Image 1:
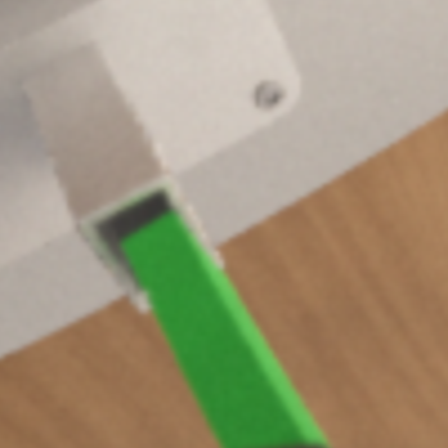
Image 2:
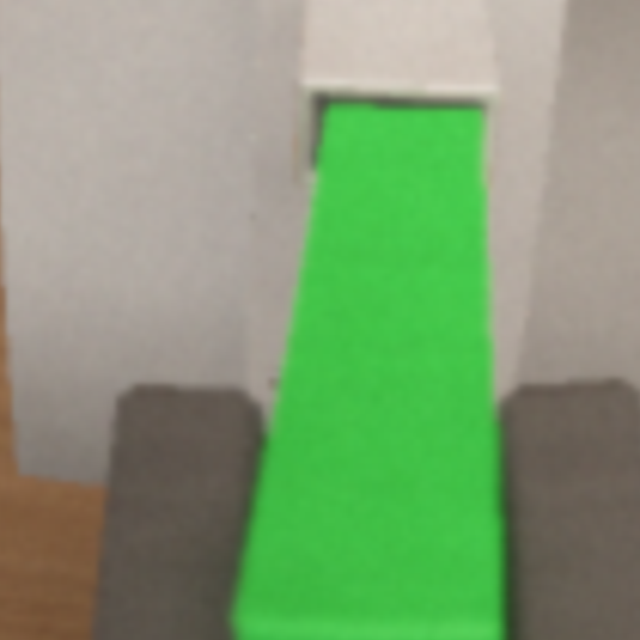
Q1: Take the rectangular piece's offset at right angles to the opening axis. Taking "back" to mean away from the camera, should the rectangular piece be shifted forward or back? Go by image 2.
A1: back

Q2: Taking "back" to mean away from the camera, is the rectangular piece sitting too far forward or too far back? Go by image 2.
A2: too far forward

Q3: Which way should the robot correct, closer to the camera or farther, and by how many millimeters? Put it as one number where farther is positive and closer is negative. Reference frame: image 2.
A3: +1.5 mm

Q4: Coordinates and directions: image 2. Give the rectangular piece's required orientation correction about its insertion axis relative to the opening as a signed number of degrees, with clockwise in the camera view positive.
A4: 4°

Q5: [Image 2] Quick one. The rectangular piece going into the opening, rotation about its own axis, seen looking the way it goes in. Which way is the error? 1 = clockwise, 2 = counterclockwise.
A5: 2

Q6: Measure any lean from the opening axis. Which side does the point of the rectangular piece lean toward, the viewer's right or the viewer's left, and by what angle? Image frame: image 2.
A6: The viewer's right, 3°

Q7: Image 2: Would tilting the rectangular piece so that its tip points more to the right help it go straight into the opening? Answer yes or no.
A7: no

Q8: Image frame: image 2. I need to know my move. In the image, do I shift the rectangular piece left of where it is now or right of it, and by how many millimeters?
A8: Left of it, 0.9 mm
